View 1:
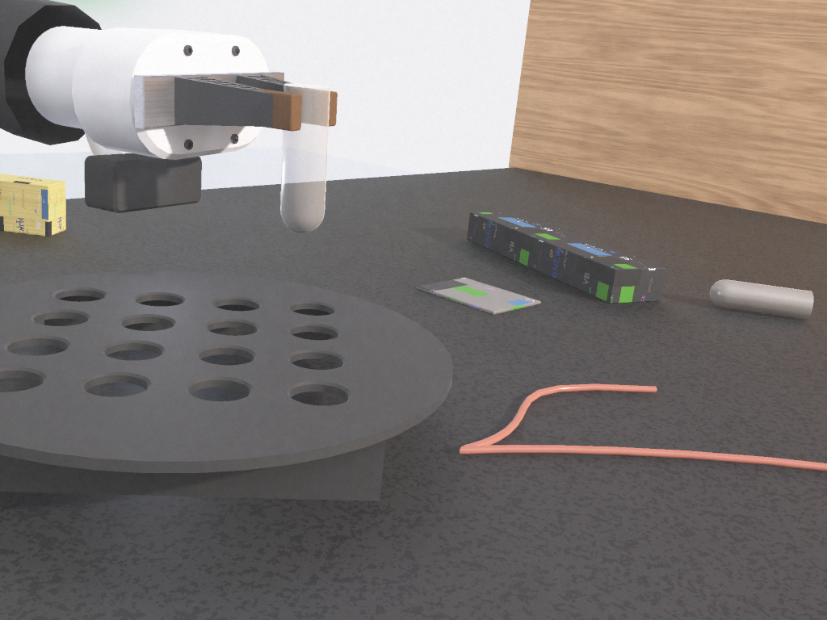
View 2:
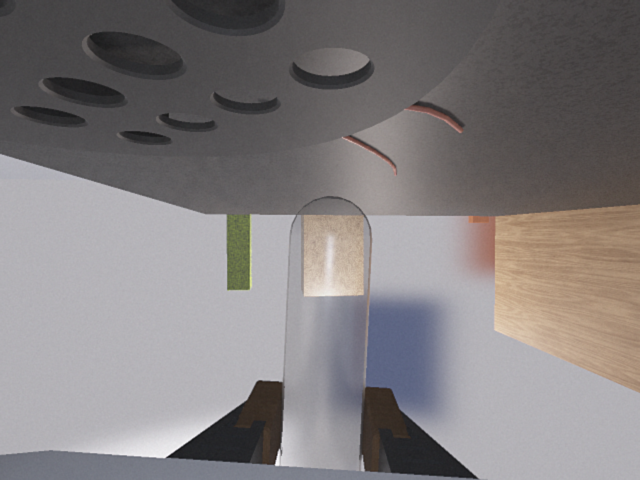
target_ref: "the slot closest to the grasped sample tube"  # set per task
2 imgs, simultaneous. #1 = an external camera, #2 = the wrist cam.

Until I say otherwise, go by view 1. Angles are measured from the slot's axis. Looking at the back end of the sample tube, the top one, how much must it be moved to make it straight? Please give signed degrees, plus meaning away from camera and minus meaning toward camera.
+2.1°
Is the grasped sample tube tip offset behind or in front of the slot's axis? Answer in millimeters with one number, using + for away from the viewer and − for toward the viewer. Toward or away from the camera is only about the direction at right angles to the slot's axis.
5.3
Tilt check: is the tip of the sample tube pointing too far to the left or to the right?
right
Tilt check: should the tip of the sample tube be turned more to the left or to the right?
left
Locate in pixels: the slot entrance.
(312, 308)
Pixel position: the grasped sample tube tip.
(301, 231)
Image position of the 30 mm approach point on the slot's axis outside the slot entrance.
(316, 247)
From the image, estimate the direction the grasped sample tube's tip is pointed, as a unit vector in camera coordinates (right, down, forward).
[-0.07, 0.95, 0.31]
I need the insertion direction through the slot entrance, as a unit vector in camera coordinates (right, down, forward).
[-0.10, 0.96, 0.27]
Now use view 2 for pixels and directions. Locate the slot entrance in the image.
(331, 71)
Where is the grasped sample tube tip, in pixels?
(332, 197)
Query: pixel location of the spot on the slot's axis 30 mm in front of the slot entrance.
(331, 179)
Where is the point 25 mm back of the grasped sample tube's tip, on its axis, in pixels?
(327, 295)
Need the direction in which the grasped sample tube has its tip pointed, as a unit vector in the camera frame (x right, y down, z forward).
[0.05, -1.00, -0.01]
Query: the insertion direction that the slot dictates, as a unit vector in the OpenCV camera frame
[0.00, -1.00, -0.02]
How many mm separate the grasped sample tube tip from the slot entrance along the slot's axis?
36.0 mm
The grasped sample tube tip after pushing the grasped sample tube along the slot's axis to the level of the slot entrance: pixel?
(332, 53)
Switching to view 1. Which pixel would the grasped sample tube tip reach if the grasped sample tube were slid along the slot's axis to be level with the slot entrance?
(296, 303)
